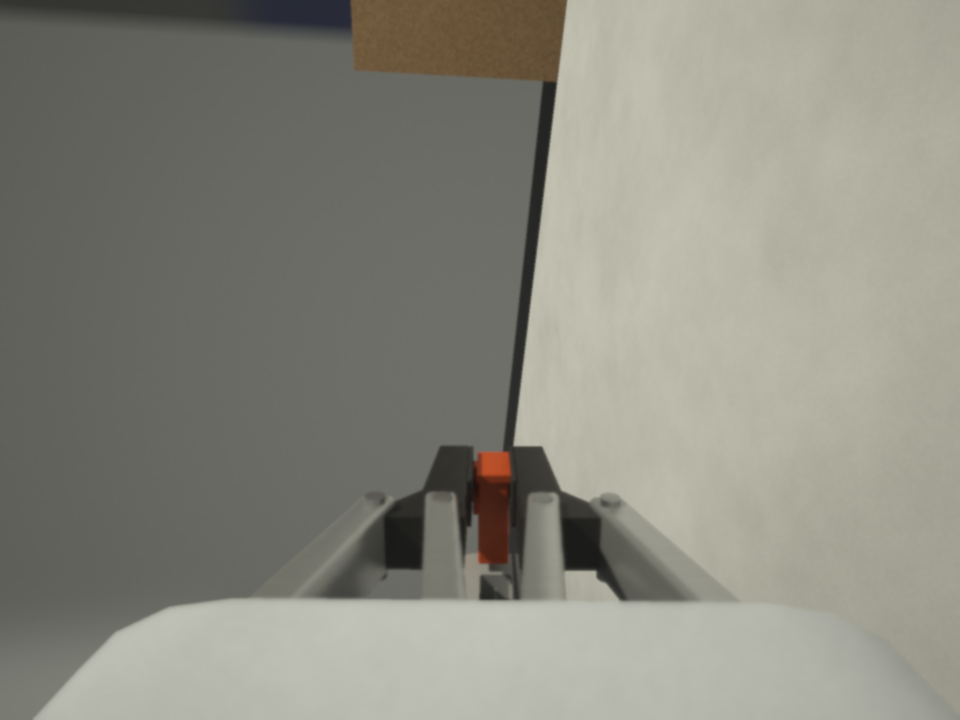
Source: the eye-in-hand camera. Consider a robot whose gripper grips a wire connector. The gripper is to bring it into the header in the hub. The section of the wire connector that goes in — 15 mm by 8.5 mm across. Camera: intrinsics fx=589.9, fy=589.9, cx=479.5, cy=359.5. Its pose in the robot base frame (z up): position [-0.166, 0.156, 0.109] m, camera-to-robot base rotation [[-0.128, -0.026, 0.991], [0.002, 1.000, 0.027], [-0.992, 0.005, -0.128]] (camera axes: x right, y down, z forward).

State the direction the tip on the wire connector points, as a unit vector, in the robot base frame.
[0.20, 0.98, -0.02]
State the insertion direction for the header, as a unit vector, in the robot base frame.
[0.20, 0.98, -0.02]
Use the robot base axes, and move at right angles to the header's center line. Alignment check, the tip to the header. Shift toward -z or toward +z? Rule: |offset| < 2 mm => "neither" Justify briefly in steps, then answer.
Move to the right ≈ 0.9 mm, along [-0.15, 0.01, -0.99]
Move further from the camera ≈ -15.5 mm, along [0.97, -0.20, -0.15]
z: 0.9 × -0.99 + -15.5 × -0.15 = 1.4 mm
Answer: neither
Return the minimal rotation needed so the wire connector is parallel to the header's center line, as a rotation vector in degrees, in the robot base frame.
[0, 0, 0]
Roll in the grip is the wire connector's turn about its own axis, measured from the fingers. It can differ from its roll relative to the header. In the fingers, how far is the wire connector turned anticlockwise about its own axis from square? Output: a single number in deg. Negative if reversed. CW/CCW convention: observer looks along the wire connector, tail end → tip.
0
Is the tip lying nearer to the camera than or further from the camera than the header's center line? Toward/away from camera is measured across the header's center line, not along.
Further
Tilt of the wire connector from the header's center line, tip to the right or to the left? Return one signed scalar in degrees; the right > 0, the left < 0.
0
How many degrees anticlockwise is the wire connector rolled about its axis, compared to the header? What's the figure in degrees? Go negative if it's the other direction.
0
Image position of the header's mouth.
(495, 591)
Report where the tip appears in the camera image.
(492, 550)
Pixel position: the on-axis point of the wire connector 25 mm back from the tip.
(493, 469)
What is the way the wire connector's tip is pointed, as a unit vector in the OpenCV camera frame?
[0.00, 0.97, 0.23]
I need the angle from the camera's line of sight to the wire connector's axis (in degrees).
59 deg
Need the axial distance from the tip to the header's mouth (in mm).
2.8 mm
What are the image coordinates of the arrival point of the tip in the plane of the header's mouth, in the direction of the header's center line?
(492, 558)
